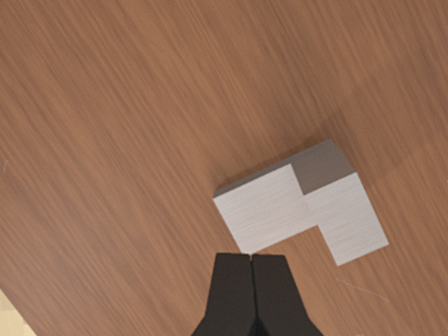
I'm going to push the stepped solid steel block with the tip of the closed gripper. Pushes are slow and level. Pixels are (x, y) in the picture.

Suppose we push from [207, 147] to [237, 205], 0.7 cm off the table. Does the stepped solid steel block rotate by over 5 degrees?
Yes.

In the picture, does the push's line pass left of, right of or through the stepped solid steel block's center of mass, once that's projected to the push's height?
Left of it

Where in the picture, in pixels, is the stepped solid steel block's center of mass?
[315, 199]

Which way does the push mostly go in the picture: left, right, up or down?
down
